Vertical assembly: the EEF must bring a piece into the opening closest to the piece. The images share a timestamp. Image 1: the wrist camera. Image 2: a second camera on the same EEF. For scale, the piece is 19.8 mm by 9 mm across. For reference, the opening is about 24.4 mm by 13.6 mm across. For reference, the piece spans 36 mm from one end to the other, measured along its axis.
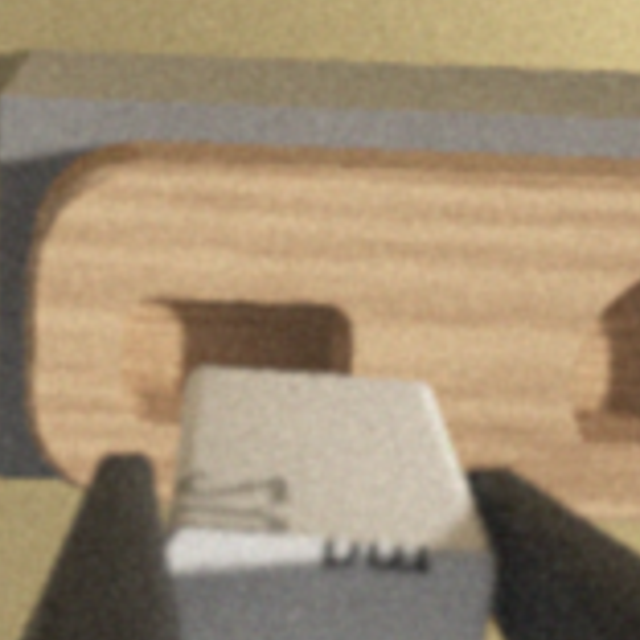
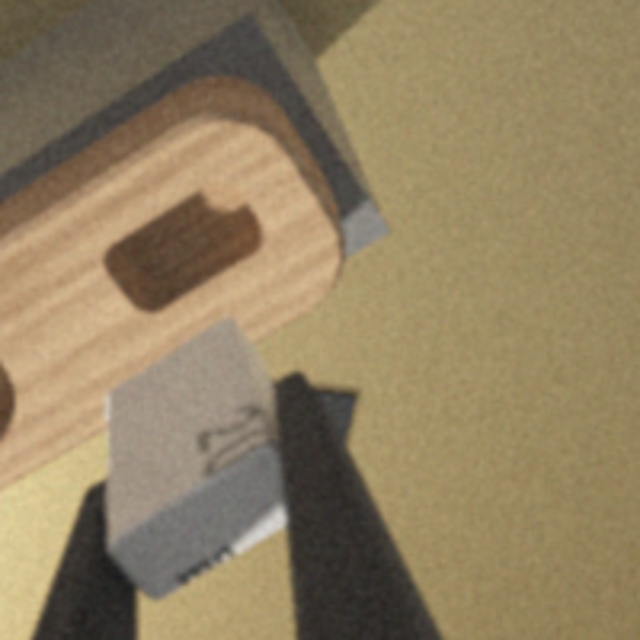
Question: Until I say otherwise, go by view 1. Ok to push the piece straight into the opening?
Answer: Not yet. Swing the piece's tail end 6° right, pivoting on its leading end. Move the piece 2.3 mm left and 3.2 mm down in the image. Then push it straight in.
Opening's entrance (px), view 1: [236, 363]
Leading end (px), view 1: [304, 425]
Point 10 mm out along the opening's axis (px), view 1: [246, 388]
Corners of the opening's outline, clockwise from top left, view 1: [123, 295], [358, 304], [347, 430], [117, 422]
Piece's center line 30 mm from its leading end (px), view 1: [319, 570]
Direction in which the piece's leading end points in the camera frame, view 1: [0.11, -0.34, 0.93]
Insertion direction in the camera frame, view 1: [0.00, -0.31, 0.95]
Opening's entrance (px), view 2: [183, 248]
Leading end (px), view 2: [185, 379]
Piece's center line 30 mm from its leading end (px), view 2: [204, 497]
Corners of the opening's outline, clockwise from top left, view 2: [93, 255], [226, 172], [274, 242], [143, 321]
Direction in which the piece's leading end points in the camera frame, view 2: [-0.08, -0.34, 0.94]
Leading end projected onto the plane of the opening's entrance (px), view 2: [183, 272]
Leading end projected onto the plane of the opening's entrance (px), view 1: [259, 333]

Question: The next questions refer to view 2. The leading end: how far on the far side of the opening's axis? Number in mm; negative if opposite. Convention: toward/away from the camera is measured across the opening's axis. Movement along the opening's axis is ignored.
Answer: 4.0

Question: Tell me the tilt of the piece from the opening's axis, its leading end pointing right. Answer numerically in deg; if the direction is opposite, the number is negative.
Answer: -4

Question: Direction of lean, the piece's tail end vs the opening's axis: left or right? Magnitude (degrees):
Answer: Right, 4°
